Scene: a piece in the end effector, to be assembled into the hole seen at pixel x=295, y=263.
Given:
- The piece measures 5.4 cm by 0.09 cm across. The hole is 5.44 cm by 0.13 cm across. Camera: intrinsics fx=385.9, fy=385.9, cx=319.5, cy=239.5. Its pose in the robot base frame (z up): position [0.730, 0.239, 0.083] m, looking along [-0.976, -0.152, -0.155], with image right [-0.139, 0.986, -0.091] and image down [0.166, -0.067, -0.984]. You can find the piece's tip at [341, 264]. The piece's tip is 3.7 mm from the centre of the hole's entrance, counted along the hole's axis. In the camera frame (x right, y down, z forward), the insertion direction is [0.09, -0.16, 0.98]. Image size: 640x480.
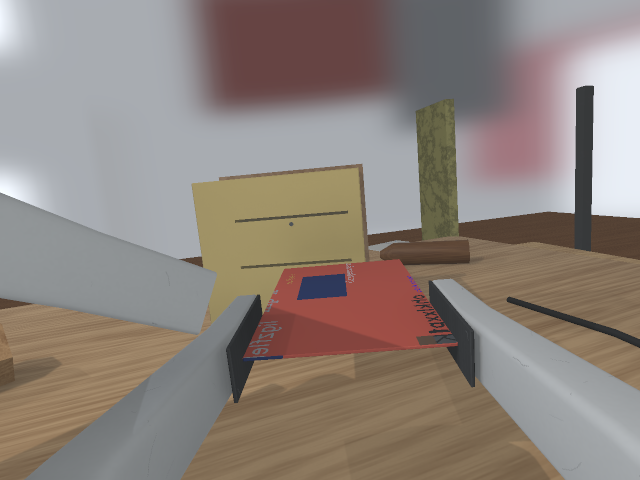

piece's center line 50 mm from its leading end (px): [344, 302]
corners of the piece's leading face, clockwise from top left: [287, 268], [396, 259], [396, 261], [287, 270]
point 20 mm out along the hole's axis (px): [288, 274]
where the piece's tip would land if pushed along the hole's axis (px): [341, 263]
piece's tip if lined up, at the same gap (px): [294, 265]
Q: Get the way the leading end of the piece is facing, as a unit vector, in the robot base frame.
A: [-0.99, -0.10, 0.03]
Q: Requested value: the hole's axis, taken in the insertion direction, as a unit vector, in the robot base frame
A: [-1.00, -0.05, 0.00]
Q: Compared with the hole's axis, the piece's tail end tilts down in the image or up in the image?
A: down
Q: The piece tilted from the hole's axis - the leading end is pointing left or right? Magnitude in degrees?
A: left, 3 deg
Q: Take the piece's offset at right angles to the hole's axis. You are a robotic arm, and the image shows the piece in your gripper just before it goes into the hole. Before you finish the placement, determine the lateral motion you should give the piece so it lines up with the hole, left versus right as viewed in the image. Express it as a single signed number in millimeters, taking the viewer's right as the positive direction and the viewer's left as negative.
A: -22.3 mm
